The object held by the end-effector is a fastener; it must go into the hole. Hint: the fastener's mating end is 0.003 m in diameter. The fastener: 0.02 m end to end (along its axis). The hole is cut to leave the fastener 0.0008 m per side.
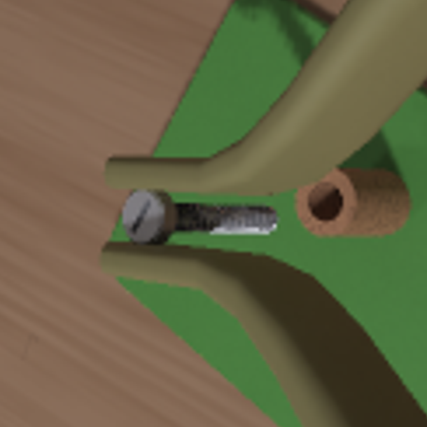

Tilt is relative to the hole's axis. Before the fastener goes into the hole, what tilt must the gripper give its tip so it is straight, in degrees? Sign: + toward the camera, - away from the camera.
-6°
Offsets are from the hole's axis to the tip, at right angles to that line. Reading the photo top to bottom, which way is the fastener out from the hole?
Toward the bottom
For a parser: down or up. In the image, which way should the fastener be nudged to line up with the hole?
up
